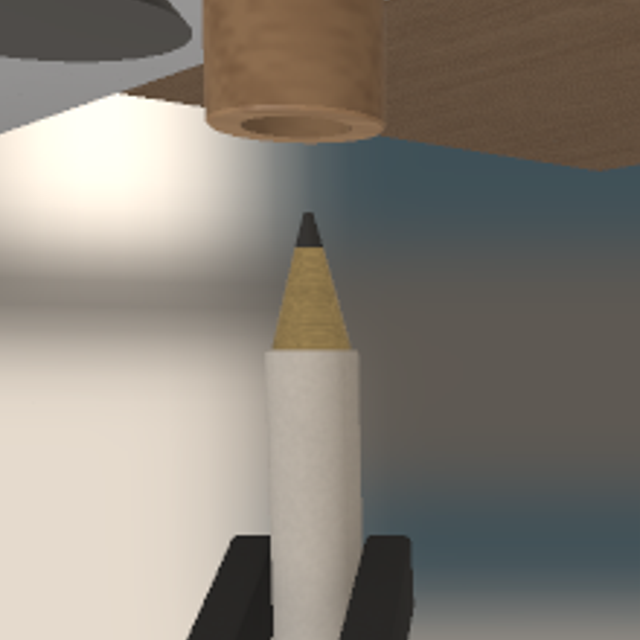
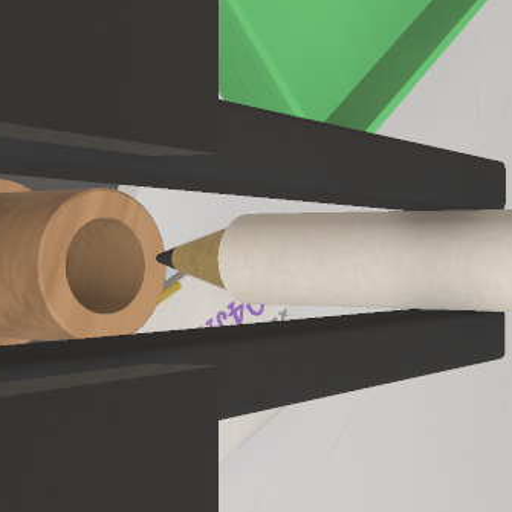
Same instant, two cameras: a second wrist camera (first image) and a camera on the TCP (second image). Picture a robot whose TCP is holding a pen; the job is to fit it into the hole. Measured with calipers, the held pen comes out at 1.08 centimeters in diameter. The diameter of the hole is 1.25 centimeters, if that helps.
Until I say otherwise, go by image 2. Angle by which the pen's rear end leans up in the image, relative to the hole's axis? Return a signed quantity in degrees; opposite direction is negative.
0
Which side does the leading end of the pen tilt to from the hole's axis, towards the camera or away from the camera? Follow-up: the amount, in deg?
5° towards
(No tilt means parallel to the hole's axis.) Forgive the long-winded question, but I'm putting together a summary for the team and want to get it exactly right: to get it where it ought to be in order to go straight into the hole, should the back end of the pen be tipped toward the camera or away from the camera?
Toward
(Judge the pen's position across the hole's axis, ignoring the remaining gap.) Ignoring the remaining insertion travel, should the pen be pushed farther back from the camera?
No.
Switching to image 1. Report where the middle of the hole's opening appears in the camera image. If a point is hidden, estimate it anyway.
[296, 127]
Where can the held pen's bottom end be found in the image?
[308, 212]
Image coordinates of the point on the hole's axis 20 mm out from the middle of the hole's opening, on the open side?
[299, 306]
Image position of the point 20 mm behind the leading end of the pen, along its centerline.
[312, 388]
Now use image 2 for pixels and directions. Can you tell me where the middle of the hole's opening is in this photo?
[106, 265]
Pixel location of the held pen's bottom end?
[159, 258]
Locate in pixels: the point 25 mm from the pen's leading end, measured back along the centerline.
[310, 259]
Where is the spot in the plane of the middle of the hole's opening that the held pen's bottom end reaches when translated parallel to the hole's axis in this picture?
[113, 258]
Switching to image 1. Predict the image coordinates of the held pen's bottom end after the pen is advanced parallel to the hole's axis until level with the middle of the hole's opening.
[306, 129]
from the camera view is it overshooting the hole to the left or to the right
to the right
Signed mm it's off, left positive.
-1 mm
